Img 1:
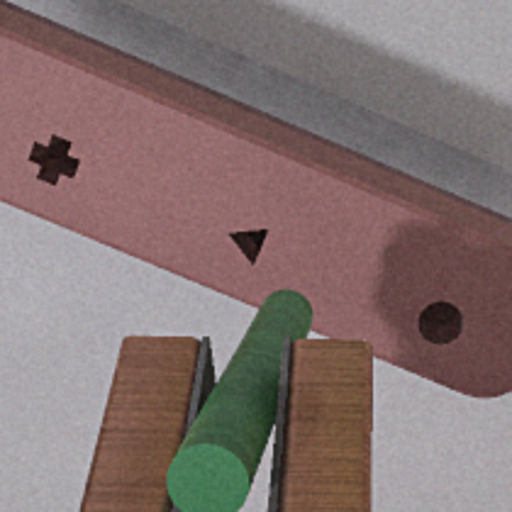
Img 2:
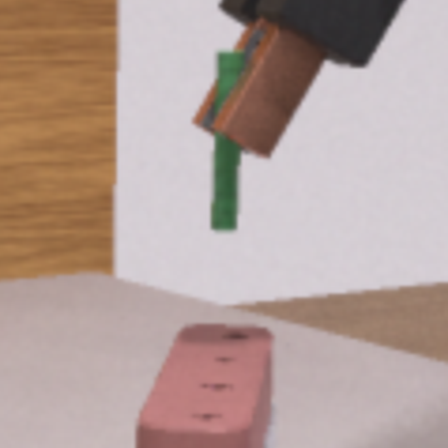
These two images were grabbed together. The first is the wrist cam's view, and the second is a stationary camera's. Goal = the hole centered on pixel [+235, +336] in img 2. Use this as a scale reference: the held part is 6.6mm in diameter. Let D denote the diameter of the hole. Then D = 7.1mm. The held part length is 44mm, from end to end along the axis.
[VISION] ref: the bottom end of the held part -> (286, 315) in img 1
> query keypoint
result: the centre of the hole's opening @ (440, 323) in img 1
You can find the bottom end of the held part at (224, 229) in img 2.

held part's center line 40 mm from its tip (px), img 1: (217, 461)
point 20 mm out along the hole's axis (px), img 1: (448, 369)
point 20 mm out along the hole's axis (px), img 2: (237, 259)
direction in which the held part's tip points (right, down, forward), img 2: [-0.01, 0.97, 0.26]
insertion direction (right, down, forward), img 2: [-0.01, 0.98, 0.22]
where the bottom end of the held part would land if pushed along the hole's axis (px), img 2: (220, 353)
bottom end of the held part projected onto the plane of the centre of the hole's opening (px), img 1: (307, 252)
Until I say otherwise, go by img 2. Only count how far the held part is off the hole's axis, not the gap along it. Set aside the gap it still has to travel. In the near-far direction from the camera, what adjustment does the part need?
Move it farther from the camera.
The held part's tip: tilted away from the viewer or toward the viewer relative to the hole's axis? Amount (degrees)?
away, 2.3°
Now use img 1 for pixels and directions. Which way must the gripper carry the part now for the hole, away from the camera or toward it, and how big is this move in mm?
Away from the camera, 10.3 mm.
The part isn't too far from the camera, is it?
No, it isn't.
